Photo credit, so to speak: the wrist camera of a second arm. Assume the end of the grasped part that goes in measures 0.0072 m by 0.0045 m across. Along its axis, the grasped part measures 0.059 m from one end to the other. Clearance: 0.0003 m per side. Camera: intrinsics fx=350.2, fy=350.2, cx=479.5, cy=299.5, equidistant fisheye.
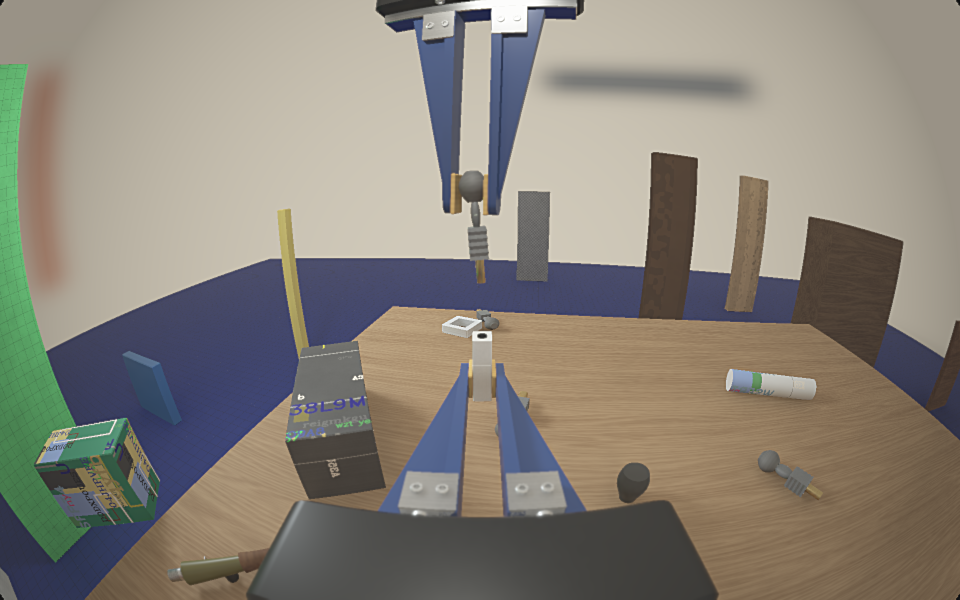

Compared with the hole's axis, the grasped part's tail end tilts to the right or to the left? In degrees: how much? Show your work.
Leading end at (481,282)
50 mm back along its center line: (473,188)
If it were straight, that would be at (480,187)
The difference has a component of 7.6 px to the left
At about 1.95 px/mm, that's 7.6 / 1.95 = 3.9 mm
Its tail end leans asin(3.9 / 50) = 4° that way, so its leading end points to the right
Answer: 4° left
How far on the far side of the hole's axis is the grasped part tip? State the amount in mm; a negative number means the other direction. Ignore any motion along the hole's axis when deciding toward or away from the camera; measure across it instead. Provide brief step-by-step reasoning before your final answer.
Leading end at (481,282), hole at (482,335)
Gap along the axis ≈ 26.1 mm
Pushed straight in, it lands at (481,327)
Its miss has a component of 8.4 px further from the camera
Scale that way ≈ 0.7 px/mm
Offset = 8.4 / 0.7 = 12.0 mm
Answer: 12.0
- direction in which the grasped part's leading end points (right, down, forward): [0.08, 0.96, 0.27]
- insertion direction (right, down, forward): [0.00, 0.95, 0.30]
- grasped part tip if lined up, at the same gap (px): (482,288)
